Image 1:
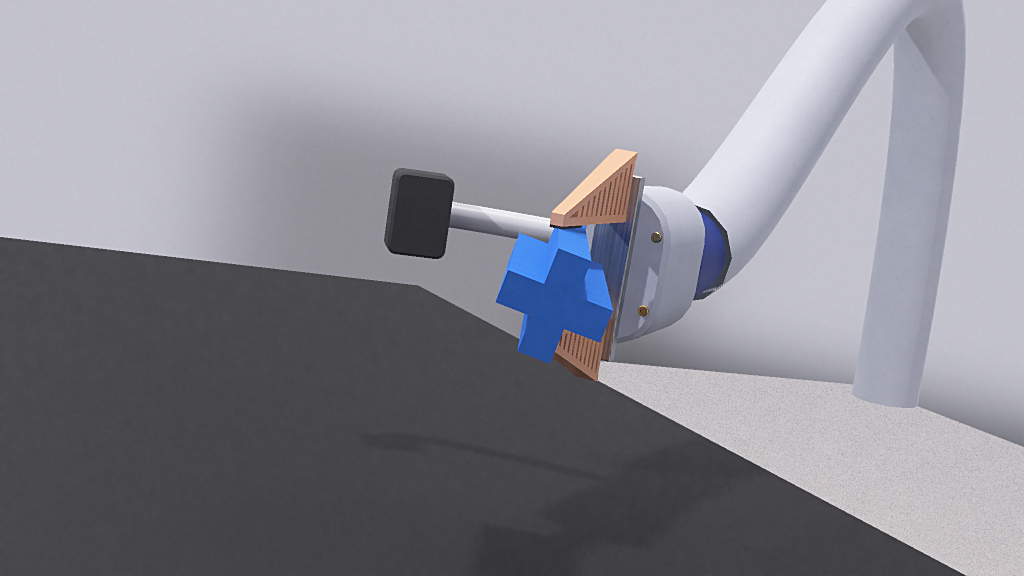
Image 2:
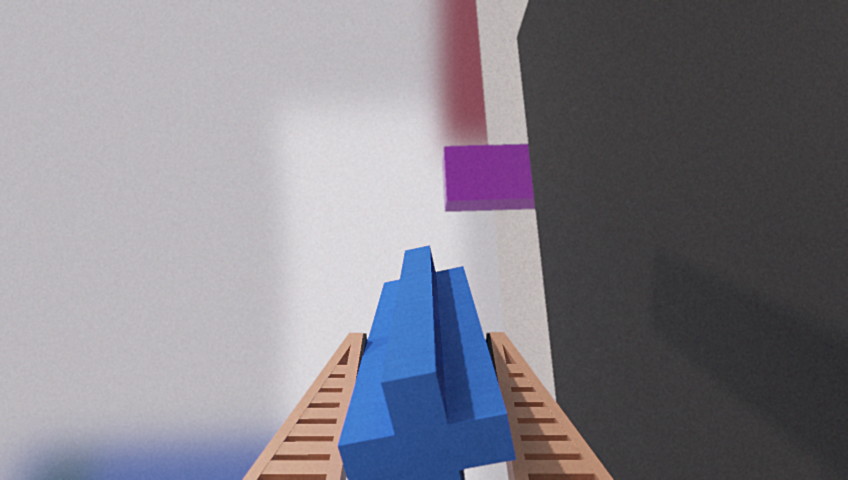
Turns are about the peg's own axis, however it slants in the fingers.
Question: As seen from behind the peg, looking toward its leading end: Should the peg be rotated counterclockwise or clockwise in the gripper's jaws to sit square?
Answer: clockwise
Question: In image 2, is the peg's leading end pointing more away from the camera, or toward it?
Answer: away
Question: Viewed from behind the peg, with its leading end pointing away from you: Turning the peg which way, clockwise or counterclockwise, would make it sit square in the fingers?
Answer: clockwise
